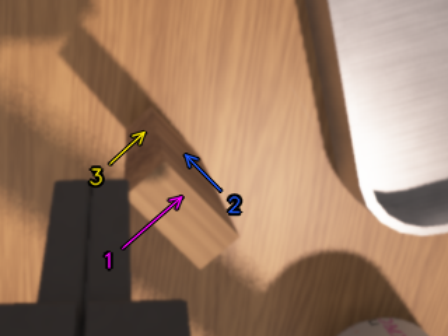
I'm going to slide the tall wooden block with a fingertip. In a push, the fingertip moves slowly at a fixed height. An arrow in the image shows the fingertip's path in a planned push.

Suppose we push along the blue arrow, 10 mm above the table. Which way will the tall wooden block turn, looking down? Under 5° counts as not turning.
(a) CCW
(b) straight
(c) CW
a
